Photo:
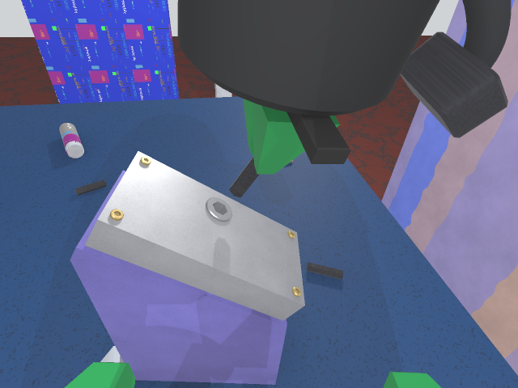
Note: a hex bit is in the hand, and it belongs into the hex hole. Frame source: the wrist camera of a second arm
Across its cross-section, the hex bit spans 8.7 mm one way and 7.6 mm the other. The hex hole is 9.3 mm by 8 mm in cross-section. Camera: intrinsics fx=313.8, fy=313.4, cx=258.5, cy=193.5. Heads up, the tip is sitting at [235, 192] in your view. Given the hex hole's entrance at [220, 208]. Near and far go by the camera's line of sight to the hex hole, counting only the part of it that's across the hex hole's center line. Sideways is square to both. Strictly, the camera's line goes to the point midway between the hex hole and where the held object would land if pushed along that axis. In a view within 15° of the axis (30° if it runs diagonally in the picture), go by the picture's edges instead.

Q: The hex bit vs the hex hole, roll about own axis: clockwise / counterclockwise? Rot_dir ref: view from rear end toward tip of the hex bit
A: Counterclockwise
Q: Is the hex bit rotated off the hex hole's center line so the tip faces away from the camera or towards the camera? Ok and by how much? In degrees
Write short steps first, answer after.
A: Tip at [235, 192]
10 mm back along its center line: [245, 179]
If it were straight, that would be at [245, 179]
The difference has a component of 0.1 px towards the camera
At about 1.01 px/mm, that's 0.1 / 1.01 = 0.1 mm
Its rear end leans asin(0.1 / 10) = 1° that way, so its tip points away from the camera
Answer: Away, 1 degree
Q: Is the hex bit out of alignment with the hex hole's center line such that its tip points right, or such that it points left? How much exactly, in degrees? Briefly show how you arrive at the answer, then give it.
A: Tip at [235, 192]
10 mm back along its center line: [245, 179]
If it were straight, that would be at [245, 179]
The difference has a component of 0.5 px left
At about 1.94 px/mm, that's 0.5 / 1.94 = 0.3 mm
Its rear end leans asin(0.3 / 10) = 2° that way, so its tip points right
Answer: Right, 2 degrees
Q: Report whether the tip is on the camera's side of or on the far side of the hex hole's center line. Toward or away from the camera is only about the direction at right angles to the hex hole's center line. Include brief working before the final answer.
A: Tip at [235, 192], hex hole at [220, 208]
Gap along the axis ≈ 10.9 mm
Pushed straight in, it lands at [225, 204]
Its miss has a component of 5.5 px away from the camera
Scale that way ≈ 1.13 px/mm
Offset = 5.5 / 1.13 = 4.9 mm
Answer: Far side
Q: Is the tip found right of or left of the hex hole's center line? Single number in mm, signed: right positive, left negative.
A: 1.0
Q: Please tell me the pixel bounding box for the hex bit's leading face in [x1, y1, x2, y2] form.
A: [229, 187, 241, 197]
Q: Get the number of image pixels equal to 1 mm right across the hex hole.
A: 1.9
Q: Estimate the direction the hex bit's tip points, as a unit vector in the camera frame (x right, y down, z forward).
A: [-0.54, 0.65, 0.54]
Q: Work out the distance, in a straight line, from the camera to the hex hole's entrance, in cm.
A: 17.0 cm
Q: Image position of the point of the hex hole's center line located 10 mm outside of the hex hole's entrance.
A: [229, 196]
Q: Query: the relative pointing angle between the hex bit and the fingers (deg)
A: 23 degrees
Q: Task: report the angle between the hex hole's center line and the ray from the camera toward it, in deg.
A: 52 degrees
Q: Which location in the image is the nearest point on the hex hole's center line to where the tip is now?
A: [230, 195]
